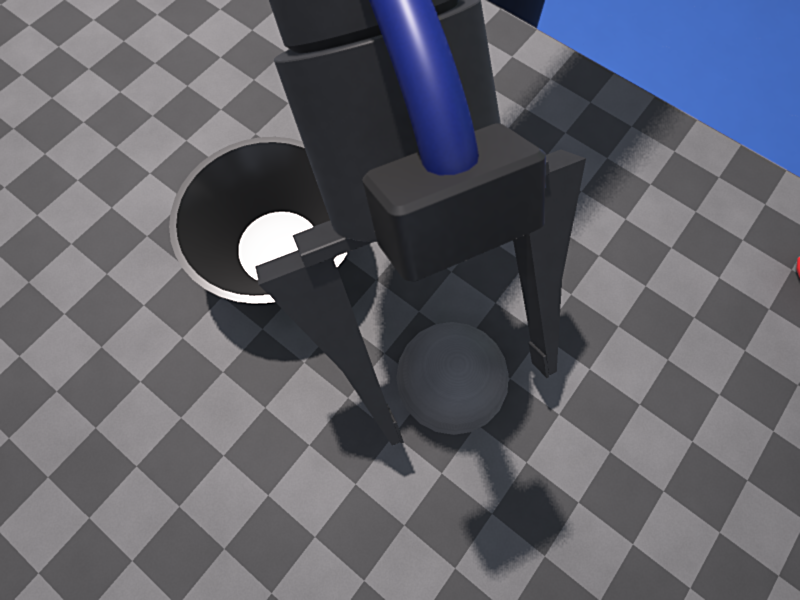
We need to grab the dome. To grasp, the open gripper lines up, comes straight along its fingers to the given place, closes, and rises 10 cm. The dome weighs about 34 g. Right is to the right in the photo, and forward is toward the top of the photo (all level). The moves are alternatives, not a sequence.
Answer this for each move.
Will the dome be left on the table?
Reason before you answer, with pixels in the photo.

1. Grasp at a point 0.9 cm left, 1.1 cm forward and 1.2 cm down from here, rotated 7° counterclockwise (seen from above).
Open fingertips: (386, 422) and (510, 347)
Their height above the table: 0.9 cm
Way in: clear.
The fingers overlap it by 2.5 cm from their tips.
Width at the pads: 5.9 cm
Once gripped, the pads press on it about 15° from head-on.
Weight: about 34 g
Center of mass: (454, 372)
The pads can hold that.
Answer: No

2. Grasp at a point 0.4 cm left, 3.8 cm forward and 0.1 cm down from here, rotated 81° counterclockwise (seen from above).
Open fingertips: (440, 264) and (482, 401)
Their height above the table: 2.0 cm
Way in: a finger hits the dome at (461, 406).
Answer: Yes

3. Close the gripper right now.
Open fingertips: (399, 433) and (539, 371)
Their height above the table: 2.1 cm
Way in: clear.
The fingers overlap it by 1.8 cm from their tips.
They meet a corner or a slope.
That's too steep for friction to hold.
Answer: Yes

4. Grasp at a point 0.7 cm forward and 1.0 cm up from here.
Open fingertips: (398, 416) and (542, 352)
Their height above the table: 3.1 cm
Way in: clear.
The fingers overlap it by 0.5 cm from their tips.
They meet a corner or a slope.
That's too steep for friction to hold.
Answer: Yes

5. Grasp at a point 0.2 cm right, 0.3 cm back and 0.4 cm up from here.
Open fingertips: (403, 439) and (545, 375)
Their height above the table: 2.5 cm
Way in: clear.
The fingers overlap it by 1.0 cm from their tips.
They meet a corner or a slope.
That's too steep for friction to hold.
Answer: Yes

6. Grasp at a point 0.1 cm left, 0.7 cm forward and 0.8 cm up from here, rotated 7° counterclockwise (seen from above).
Open fingertips: (402, 426) and (534, 345)
Their height above the table: 2.9 cm
Way in: clear.
The fingers overlap it by 0.7 cm from their tips.
They meet a corner or a slope.
That's too steep for friction to hold.
Answer: Yes

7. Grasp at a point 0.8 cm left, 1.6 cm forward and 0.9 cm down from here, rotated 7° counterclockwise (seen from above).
Open fingertips: (387, 412) and (511, 337)
Their height above the table: 1.2 cm
Way in: clear.
The fingers overlap it by 2.1 cm from their tips.
Width at the pads: 5.6 cm
Once gripped, the pads press on it about 15° from head-on.
Weight: about 34 g
Center of mass: (454, 372)
The pads can hold that.
Answer: No
